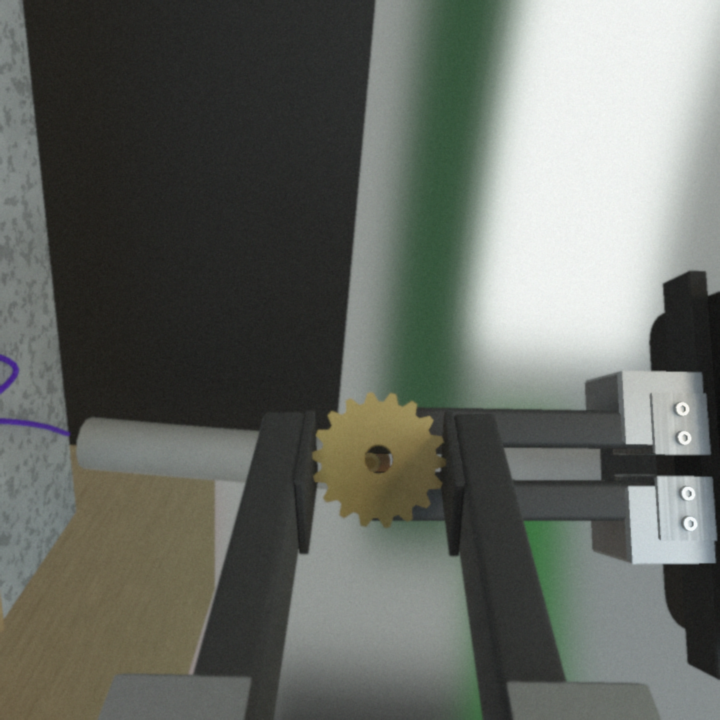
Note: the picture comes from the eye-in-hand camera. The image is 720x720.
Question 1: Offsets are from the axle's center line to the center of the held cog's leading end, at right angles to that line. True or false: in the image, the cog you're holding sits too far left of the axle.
False

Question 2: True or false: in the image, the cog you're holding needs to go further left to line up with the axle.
True

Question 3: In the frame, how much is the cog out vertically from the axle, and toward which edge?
0.9 mm, toward the top edge

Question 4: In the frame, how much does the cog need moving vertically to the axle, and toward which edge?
0.9 mm, toward the bottom edge

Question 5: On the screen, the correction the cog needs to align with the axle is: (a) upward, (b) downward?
(b) downward
